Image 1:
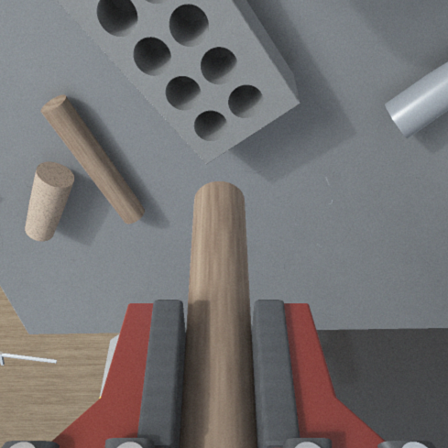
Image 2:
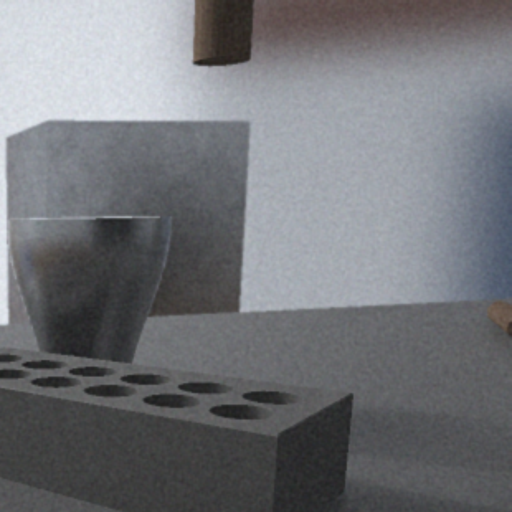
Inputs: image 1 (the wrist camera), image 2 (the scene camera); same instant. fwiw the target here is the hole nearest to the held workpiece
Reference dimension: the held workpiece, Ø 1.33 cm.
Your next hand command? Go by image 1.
It's lined up and straight, so push it straight in.
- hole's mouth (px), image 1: (219, 66)
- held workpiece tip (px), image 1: (219, 201)
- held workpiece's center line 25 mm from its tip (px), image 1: (219, 272)
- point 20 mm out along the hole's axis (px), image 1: (219, 91)
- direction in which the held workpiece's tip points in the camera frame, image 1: [0.00, -0.75, 0.66]
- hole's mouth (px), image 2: (205, 387)
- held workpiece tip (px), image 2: (221, 61)
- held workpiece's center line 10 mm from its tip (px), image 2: (223, 15)
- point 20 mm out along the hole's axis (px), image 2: (208, 311)
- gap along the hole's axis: 80 mm
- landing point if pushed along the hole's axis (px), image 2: (205, 388)
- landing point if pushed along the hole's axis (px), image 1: (219, 67)
